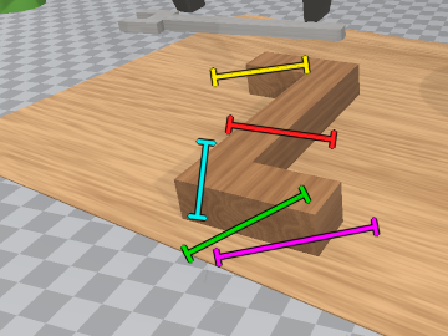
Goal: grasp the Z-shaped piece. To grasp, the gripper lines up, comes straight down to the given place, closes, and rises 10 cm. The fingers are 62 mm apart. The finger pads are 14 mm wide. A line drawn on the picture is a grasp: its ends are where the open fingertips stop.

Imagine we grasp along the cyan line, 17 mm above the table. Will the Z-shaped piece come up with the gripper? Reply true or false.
false
